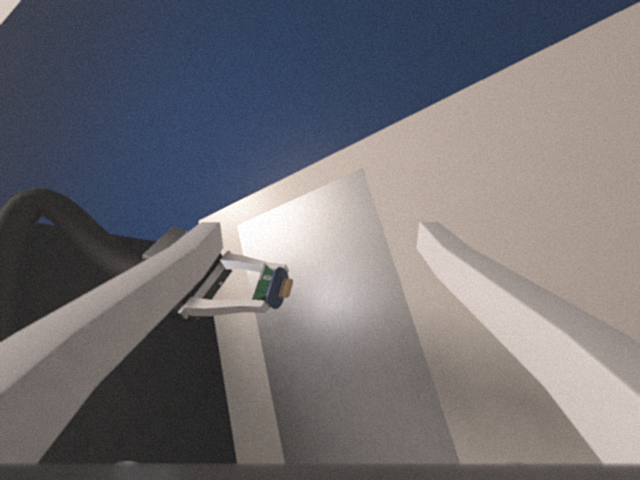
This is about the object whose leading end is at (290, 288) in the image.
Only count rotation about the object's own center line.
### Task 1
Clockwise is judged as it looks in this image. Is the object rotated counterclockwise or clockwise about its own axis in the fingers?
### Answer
counterclockwise
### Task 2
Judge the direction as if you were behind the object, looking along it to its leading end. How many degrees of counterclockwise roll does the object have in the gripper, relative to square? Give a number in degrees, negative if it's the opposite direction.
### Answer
-18
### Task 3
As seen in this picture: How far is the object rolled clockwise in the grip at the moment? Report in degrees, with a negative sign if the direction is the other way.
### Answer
-18
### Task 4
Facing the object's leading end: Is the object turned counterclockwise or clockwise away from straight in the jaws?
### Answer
counterclockwise
